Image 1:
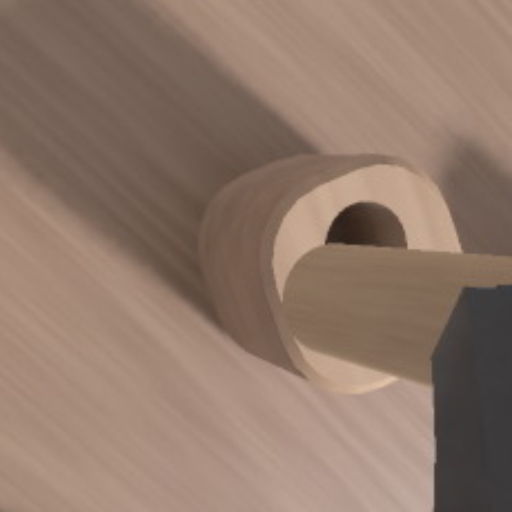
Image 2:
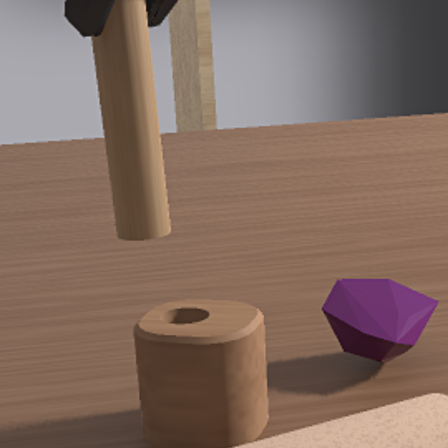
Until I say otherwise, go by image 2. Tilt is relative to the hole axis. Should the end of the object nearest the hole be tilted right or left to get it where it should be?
left

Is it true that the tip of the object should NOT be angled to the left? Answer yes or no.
no

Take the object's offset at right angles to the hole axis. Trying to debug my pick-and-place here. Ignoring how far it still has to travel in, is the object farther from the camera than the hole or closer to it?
Closer

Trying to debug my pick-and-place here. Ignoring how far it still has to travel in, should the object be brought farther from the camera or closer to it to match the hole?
Farther

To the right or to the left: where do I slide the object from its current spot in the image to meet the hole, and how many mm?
To the right, 8 mm

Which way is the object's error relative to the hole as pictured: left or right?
Left
